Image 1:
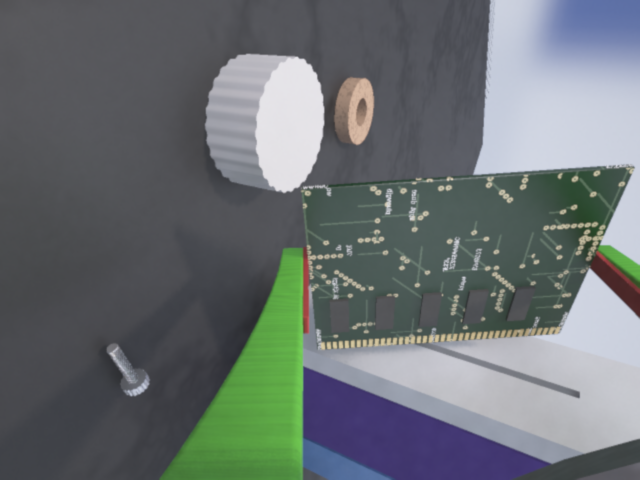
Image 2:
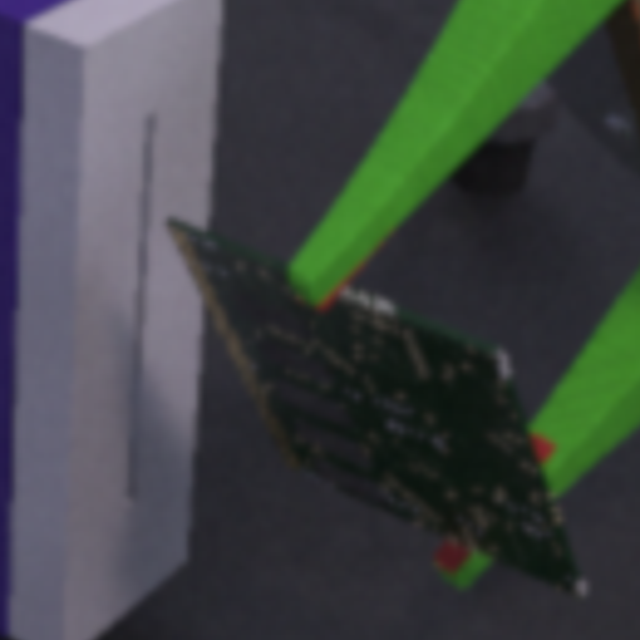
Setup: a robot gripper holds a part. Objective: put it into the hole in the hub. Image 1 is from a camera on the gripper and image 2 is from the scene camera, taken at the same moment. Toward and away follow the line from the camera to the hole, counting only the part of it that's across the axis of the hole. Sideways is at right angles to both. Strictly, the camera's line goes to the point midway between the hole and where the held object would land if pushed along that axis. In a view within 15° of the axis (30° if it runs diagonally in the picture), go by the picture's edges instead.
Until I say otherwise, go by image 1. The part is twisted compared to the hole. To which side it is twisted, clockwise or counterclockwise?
Counterclockwise
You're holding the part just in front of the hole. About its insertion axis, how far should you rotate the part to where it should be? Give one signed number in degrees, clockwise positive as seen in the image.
+30°
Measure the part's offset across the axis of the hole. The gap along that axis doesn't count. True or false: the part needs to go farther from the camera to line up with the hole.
True
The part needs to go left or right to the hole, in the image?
Right
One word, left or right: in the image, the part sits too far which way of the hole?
left
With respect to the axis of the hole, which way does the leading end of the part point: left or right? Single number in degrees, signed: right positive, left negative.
-2
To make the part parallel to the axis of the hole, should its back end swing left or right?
left
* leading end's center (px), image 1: [437, 340]
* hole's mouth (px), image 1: [452, 353]
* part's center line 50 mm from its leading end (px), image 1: [458, 222]
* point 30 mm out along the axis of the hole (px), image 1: [461, 297]
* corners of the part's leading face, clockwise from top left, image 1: [322, 346], [551, 331], [553, 334], [322, 350]
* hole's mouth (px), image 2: [139, 317]
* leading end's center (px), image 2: [231, 349]
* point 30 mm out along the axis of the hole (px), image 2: [277, 380]
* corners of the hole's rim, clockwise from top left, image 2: [145, 120], [154, 115], [134, 497], [125, 505]
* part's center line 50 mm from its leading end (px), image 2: [472, 452]
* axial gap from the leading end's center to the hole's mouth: 14.8 mm
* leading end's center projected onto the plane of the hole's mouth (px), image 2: [165, 319]
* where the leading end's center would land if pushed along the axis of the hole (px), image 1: [434, 366]
